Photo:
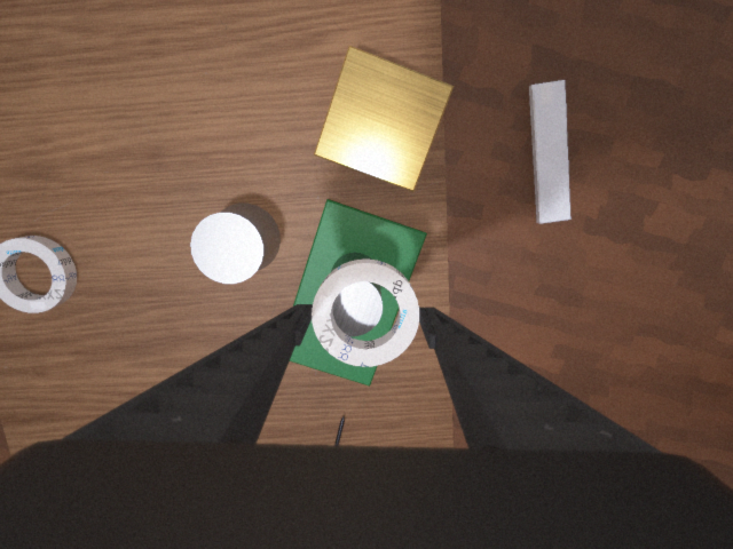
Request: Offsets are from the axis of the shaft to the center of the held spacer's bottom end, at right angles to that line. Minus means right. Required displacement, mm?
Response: 6 mm
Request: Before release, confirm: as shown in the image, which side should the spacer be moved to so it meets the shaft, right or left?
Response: Left
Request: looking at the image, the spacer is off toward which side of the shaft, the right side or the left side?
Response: the right side
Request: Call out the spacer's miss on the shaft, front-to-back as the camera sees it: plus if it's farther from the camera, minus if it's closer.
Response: -2 mm
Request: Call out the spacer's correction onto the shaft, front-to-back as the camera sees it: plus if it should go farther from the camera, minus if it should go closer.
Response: +2 mm
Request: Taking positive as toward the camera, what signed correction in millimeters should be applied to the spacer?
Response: -2 mm
